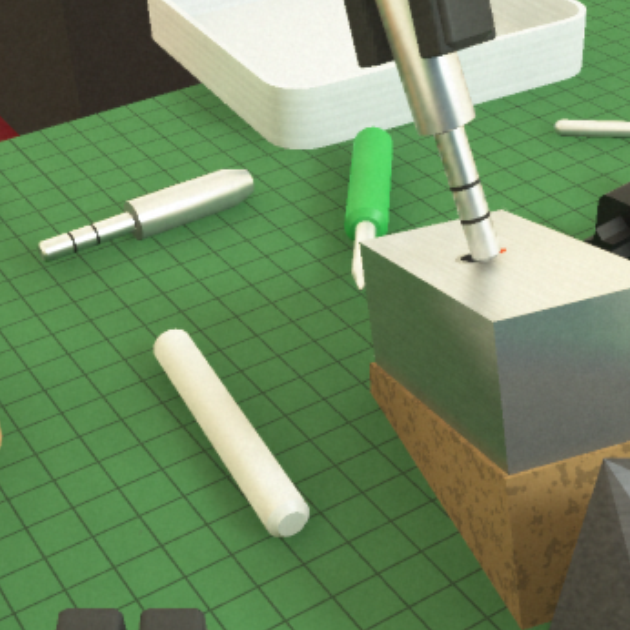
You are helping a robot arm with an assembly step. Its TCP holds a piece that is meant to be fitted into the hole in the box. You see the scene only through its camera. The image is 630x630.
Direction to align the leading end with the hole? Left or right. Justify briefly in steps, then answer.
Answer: Leading end at [487, 257], hole at [475, 257]
Gap along the axis ≈ 0.6 mm
Pushed straight in, it lands at [487, 260]
Its miss has a component of 11.7 px right
Scale that way ≈ 4.71 px/mm
Offset = 11.7 / 4.71 = 2.5 mm
Answer: left
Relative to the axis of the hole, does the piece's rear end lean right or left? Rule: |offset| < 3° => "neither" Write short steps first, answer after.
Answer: Leading end at [487, 257]
30 mm back along its center line: [446, 124]
If it were straight, that would be at [473, 116]
The difference has a component of 27.5 px left
At about 4.94 px/mm, that's 27.5 / 4.94 = 5.6 mm
Its rear end leans asin(5.6 / 30) = 11° that way, so its leading end points right
Answer: left
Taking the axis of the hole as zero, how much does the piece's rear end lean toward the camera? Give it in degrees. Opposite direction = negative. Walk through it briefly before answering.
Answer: If it were straight, the piece would be seen about 74° from end-on
It's seen about 71° from end-on
Its rear end leans 74 - 71 = 3° toward the camera, so its leading end points away from the camera
Answer: +3
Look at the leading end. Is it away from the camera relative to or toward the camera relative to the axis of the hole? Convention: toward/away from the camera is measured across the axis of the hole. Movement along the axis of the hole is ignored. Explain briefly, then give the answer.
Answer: Leading end at [487, 257], hole at [475, 257]
Gap along the axis ≈ 0.6 mm
Pushed straight in, it lands at [487, 260]
Its miss has a component of 3.9 px toward the camera
Scale that way ≈ 1.3 px/mm
Offset = 3.9 / 1.3 = 3.0 mm
Answer: toward
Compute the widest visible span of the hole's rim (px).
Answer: 31 px
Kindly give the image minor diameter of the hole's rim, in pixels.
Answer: 8 px
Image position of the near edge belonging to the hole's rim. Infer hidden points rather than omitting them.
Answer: [476, 261]
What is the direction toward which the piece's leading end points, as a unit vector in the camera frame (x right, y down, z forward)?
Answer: [0.33, 0.88, 0.36]
